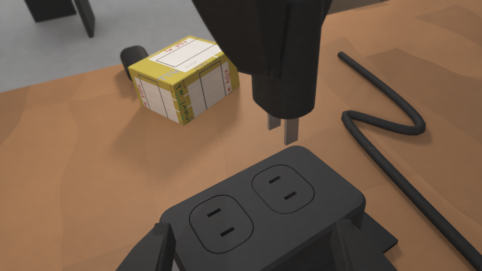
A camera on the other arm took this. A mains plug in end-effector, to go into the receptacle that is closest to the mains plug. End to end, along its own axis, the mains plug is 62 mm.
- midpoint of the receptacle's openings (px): [282, 187]
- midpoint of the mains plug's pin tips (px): [282, 135]
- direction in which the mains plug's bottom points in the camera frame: [0.07, 0.77, 0.63]

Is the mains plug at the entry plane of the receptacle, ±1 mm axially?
no
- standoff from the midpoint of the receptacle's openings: 0.0284 m
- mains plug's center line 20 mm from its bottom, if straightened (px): [280, 97]
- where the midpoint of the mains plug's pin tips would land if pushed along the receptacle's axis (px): [283, 179]

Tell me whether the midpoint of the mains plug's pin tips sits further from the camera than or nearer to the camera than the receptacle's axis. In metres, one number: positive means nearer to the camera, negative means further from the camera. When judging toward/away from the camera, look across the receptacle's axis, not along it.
-0.0055

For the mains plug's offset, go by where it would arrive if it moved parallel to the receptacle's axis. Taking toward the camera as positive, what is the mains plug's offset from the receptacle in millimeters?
-5.5 mm

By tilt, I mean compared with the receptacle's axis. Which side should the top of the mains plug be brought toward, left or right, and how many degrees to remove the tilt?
Left, 2°

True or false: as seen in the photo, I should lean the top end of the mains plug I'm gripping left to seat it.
True

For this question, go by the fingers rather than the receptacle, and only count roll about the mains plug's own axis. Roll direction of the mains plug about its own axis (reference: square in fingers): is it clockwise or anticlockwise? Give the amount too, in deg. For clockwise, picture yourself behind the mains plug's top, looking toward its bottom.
24° clockwise
